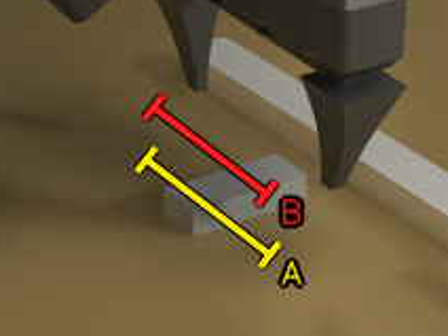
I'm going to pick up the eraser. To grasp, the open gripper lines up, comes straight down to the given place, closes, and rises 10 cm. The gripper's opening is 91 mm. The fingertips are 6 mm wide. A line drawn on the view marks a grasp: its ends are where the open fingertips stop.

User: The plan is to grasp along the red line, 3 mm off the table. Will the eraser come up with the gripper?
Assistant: No.
